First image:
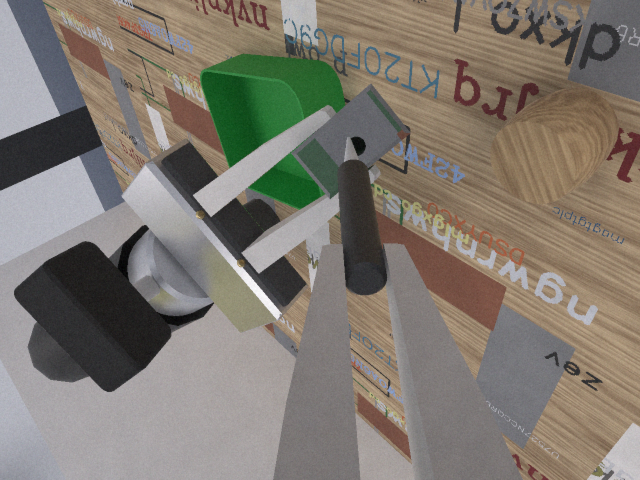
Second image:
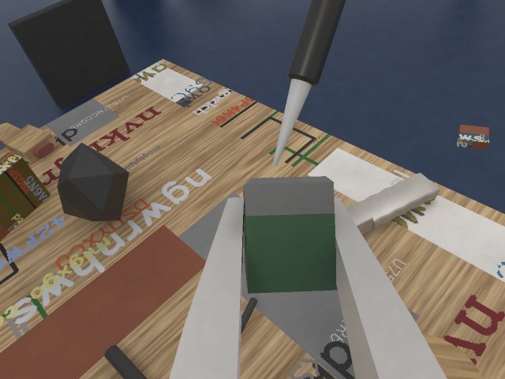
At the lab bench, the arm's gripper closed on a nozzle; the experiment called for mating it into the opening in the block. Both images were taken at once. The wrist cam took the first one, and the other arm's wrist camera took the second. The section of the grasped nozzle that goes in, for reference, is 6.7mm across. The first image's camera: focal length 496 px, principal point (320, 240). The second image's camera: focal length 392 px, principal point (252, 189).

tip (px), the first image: (348, 138)
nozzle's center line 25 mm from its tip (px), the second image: (299, 89)

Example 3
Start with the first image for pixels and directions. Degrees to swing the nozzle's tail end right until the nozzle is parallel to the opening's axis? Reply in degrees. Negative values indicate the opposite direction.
-6
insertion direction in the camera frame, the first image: [0.11, -0.26, 0.96]

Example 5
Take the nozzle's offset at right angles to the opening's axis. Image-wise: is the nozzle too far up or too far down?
Too far up

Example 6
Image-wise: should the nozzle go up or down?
Down
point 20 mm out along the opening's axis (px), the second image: (285, 119)
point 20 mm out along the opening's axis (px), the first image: (353, 150)
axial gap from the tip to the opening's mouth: 5.1 mm

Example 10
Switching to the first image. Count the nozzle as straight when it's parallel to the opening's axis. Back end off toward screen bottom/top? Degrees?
Toward screen bottom, 20°
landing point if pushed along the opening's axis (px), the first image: (349, 137)
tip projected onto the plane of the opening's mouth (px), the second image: (275, 181)
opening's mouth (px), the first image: (356, 146)
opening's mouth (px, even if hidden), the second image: (287, 180)
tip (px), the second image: (274, 165)

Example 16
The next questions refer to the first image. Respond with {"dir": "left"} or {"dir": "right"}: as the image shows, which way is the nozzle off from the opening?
{"dir": "left"}

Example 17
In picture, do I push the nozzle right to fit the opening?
Yes
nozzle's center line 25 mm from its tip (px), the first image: (352, 169)
